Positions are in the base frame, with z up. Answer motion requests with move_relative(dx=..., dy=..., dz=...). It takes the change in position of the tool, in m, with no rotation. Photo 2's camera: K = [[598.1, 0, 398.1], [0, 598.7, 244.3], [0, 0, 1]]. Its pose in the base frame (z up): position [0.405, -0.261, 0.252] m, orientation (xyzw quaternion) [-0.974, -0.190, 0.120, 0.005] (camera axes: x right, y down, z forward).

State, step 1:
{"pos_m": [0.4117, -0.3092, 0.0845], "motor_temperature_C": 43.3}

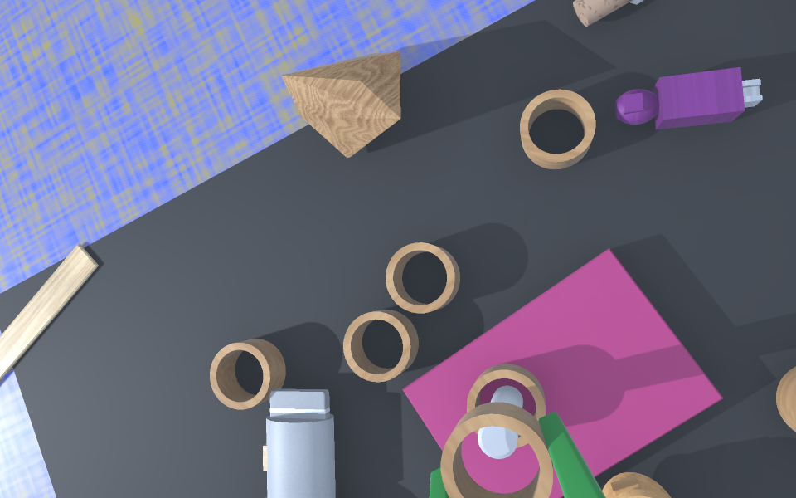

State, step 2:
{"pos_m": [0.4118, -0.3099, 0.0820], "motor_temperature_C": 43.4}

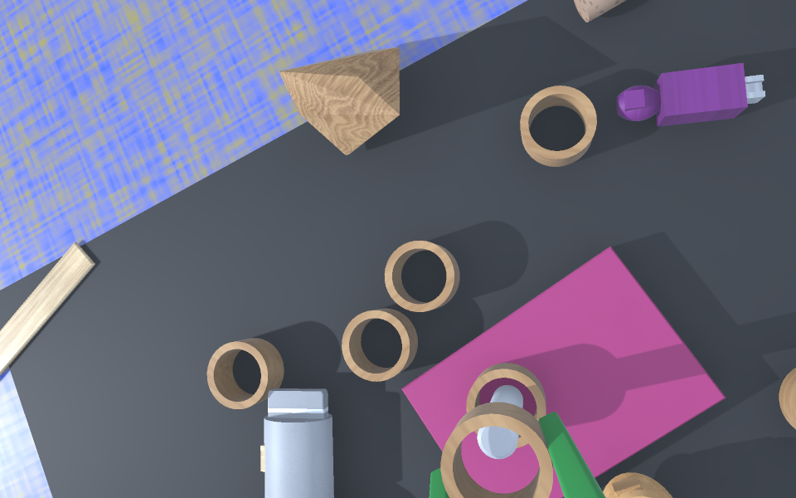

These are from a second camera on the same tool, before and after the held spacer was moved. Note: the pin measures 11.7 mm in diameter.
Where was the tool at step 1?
[0.4117, -0.3092, 0.0845]
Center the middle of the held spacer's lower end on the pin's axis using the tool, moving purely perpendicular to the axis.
move_relative(dx=-0.0020, dy=0.0015, dz=0.0000)
